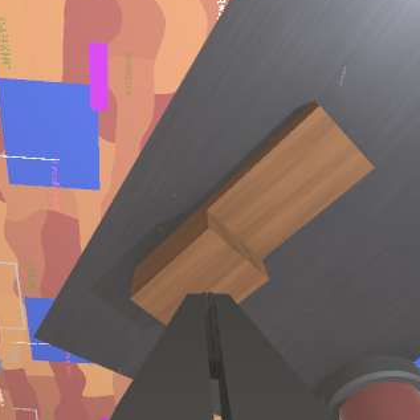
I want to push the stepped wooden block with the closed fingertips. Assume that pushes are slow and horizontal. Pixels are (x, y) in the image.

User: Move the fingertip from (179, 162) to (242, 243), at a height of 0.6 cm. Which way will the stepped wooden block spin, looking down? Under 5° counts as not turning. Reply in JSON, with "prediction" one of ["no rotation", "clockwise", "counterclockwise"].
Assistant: {"prediction": "clockwise"}
